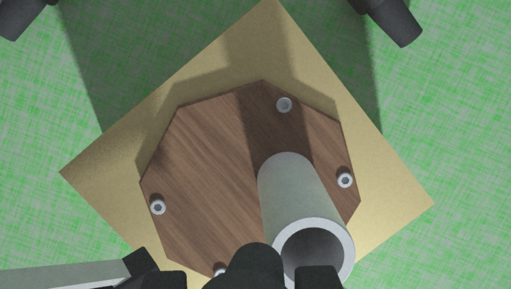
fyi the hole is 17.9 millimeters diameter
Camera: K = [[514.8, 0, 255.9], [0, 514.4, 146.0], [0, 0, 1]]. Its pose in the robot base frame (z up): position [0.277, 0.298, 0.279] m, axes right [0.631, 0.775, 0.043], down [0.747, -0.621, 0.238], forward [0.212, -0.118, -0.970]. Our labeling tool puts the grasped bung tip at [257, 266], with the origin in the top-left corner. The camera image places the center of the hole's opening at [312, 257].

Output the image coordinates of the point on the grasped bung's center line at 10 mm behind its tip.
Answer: [253, 284]
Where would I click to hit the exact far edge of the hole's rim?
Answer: [318, 285]
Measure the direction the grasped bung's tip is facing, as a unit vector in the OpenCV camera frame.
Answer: [0.09, -0.21, 0.97]
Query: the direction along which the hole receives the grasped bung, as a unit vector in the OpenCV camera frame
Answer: [-0.04, -0.24, 0.97]
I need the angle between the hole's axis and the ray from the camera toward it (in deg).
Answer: 27
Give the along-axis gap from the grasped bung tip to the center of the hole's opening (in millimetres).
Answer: 3.8
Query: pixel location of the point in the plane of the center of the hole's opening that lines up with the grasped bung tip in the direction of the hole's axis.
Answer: [256, 260]
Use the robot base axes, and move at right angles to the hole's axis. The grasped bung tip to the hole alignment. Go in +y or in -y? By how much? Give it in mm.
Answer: 12.3 mm +y
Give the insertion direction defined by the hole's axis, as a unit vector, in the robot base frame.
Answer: [0.00, 0.00, -1.00]
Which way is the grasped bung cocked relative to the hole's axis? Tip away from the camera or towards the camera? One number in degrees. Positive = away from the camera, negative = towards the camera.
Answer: 3
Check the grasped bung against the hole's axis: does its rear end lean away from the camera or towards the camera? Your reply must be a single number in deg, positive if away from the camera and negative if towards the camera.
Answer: -3
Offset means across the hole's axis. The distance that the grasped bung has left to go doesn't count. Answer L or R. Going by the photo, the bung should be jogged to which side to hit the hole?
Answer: R
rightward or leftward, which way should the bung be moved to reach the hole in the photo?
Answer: rightward
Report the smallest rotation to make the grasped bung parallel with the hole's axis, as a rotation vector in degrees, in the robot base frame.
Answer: [-5, 6, 0]
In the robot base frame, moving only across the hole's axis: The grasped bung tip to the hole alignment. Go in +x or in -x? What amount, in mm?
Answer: 9.3 mm +x
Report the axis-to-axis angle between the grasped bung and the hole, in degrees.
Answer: 8
